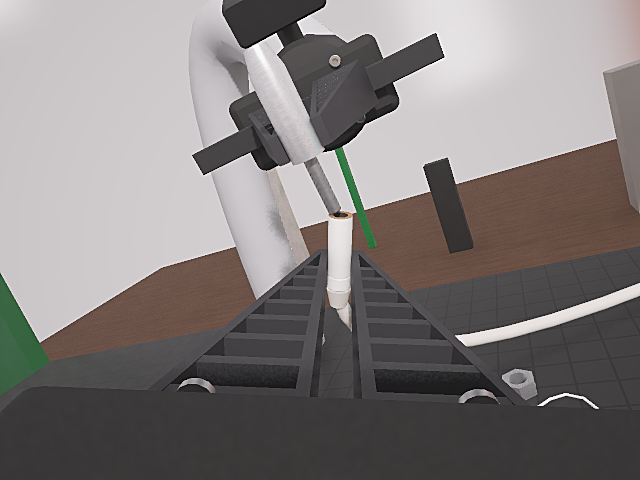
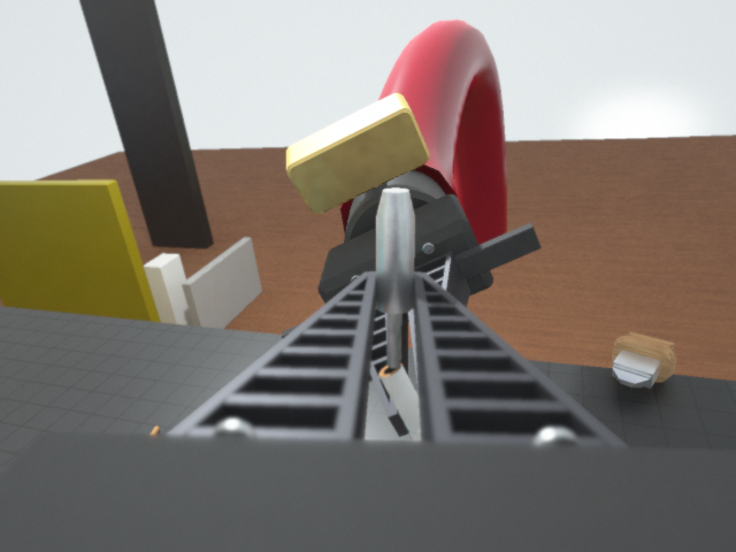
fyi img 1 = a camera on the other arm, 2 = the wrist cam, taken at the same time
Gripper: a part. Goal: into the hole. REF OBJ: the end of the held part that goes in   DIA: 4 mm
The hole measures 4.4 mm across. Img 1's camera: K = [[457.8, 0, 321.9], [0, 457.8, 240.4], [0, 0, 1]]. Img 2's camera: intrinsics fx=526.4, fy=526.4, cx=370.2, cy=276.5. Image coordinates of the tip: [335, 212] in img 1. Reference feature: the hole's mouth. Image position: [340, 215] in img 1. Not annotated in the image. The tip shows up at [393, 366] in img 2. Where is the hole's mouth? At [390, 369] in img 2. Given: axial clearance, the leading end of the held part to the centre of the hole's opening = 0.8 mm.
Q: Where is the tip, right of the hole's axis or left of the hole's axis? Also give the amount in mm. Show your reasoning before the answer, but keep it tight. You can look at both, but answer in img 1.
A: Tip at [335, 212], hole at [340, 215]
Gap along the axis ≈ 0.8 mm
Pushed straight in, it lands at [335, 214]
Its miss has a component of 4.8 px left
Scale that way ≈ 3.42 px/mm
Offset = 4.8 / 3.42 = 1.4 mm
=> Left, 1.4 mm
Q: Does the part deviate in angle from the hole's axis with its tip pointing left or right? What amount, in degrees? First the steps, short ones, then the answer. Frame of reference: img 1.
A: Tip at [335, 212]
30 mm back along its center line: [289, 116]
If it were straight, that would be at [337, 106]
The difference has a component of 48.8 px left
At about 3.72 px/mm, that's 48.8 / 3.72 = 13.1 mm
Its back end leans asin(13.1 / 30) = 26° that way, so its tip points right
=> Right, 26°
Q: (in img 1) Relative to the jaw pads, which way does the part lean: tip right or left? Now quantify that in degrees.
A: 0°
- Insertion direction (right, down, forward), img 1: [-0.01, 0.92, 0.40]
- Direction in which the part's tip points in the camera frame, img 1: [0.43, 0.84, 0.33]
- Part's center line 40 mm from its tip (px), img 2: [395, 226]
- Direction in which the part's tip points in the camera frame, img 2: [0.00, 0.95, 0.32]
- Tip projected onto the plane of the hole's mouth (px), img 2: [394, 368]
